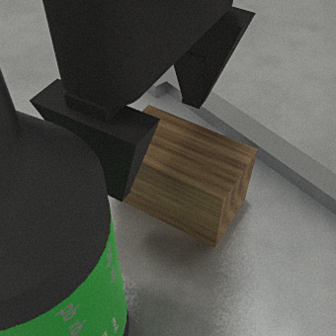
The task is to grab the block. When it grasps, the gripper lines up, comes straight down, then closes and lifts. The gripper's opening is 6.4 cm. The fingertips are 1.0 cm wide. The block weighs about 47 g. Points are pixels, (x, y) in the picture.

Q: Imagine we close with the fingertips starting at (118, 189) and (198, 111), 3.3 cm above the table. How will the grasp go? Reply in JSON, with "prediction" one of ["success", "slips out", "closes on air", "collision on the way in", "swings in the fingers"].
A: {"prediction": "success"}
